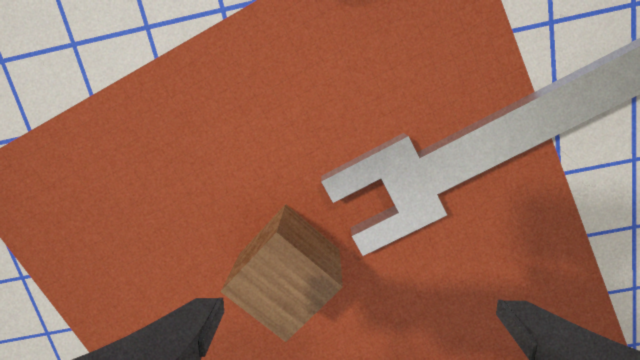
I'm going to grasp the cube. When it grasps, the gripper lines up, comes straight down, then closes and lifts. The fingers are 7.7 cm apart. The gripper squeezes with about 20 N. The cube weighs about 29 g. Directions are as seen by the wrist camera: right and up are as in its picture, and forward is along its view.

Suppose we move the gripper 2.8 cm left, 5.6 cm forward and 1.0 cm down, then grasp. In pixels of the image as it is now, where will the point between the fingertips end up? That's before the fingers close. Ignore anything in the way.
(280, 285)

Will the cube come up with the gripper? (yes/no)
yes
